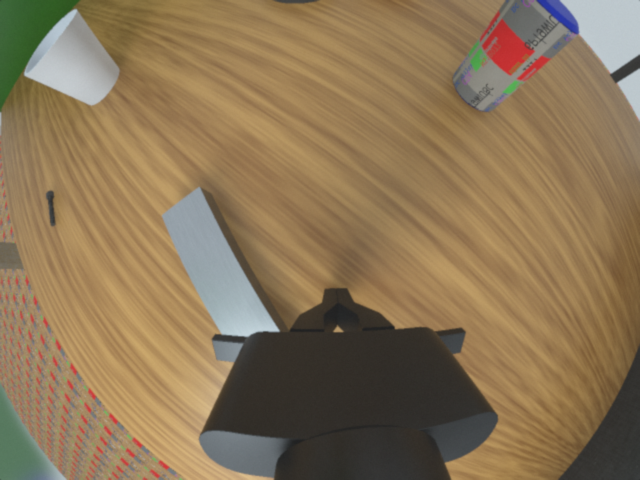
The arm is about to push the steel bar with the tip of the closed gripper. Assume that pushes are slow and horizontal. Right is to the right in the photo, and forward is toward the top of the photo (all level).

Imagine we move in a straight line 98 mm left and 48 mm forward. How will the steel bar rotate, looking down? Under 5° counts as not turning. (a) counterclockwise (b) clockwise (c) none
a
